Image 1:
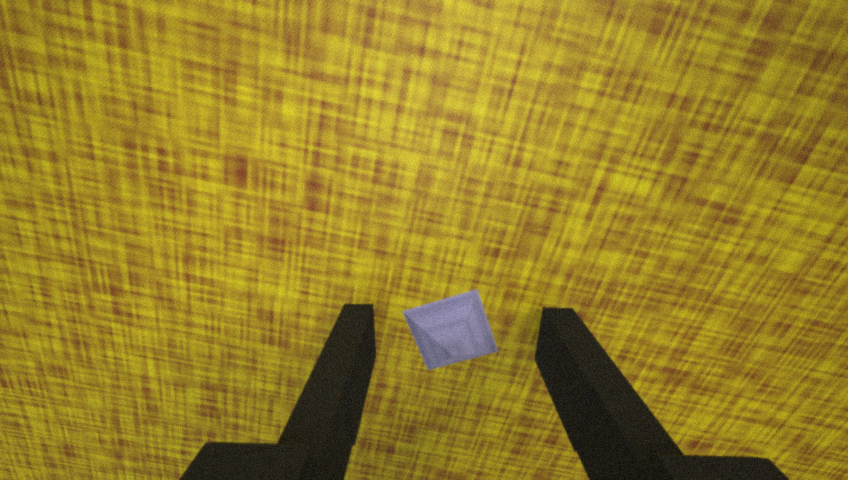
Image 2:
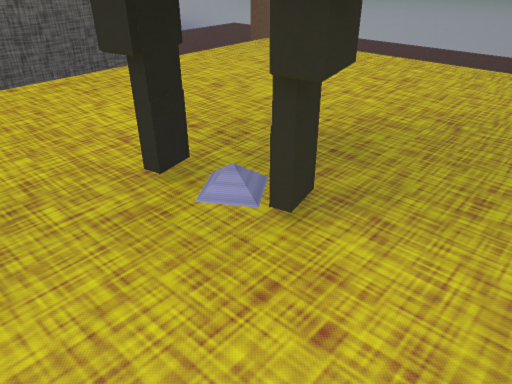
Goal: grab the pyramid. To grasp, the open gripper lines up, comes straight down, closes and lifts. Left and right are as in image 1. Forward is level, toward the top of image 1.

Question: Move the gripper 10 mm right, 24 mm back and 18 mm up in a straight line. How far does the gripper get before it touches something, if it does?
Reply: All the way
